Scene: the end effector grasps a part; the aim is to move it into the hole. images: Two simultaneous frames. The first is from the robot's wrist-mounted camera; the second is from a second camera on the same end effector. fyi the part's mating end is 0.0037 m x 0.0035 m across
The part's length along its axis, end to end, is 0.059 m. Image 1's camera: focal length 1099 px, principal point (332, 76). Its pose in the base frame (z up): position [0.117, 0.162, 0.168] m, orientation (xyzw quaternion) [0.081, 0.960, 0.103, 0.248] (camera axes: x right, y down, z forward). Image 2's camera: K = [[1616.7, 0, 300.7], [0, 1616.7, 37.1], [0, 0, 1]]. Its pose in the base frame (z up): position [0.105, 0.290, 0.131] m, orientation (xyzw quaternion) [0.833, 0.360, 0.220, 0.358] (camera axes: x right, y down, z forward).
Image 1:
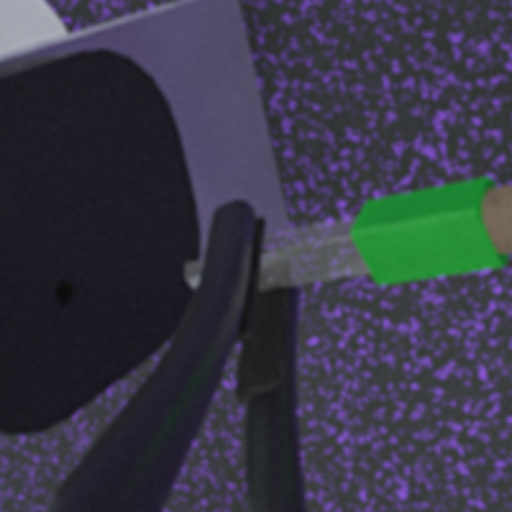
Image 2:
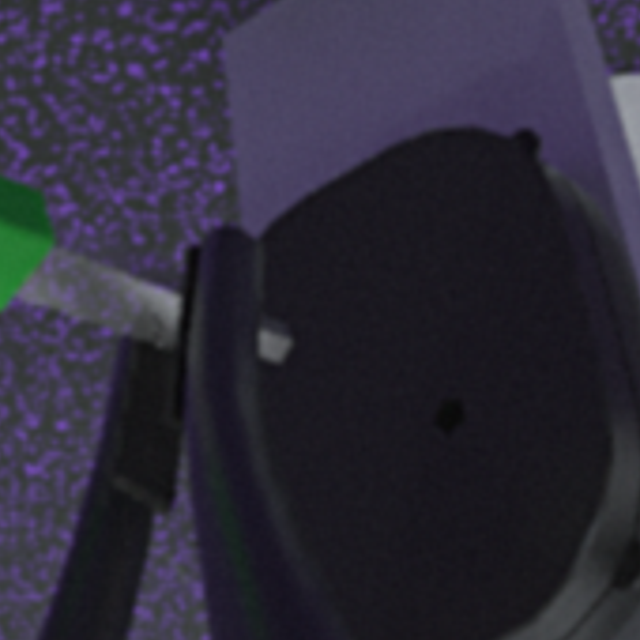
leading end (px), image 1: (192, 274)
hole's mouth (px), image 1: (64, 292)
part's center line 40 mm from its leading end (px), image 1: (452, 229)
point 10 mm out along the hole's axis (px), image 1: (116, 292)
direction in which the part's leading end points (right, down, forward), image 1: [-0.83, 0.23, 0.51]
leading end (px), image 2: (279, 344)
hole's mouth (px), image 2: (449, 415)
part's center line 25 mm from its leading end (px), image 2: (59, 265)
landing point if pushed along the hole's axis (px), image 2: (430, 419)
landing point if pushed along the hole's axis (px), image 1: (62, 276)
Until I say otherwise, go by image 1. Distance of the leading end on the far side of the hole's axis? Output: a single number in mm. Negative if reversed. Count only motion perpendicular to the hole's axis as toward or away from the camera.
-0.4
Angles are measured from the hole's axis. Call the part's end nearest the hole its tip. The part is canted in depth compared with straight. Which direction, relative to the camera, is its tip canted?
Away from the camera
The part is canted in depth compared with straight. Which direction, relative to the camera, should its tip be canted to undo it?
Toward the camera
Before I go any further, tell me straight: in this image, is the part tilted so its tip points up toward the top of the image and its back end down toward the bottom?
No
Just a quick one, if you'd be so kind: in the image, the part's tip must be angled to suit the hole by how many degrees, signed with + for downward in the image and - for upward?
-6.7°
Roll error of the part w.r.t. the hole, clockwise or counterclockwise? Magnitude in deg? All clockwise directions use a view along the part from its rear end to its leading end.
counterclockwise, 17.0°
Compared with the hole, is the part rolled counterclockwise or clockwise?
counterclockwise
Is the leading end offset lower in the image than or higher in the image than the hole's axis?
higher
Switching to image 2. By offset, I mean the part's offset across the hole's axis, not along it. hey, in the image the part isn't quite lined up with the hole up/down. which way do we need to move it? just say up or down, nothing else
up
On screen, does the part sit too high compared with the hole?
No
